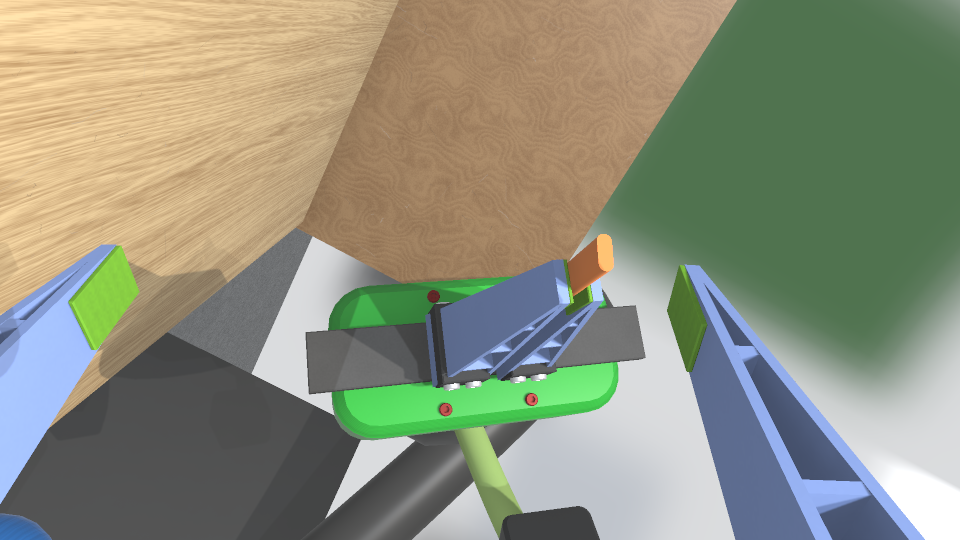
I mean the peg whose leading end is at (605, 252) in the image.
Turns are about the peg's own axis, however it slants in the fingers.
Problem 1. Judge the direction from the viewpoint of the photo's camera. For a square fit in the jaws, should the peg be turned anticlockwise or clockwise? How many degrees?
Anticlockwise, 6°

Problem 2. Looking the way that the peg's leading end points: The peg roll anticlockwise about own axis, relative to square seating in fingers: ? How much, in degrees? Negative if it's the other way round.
6
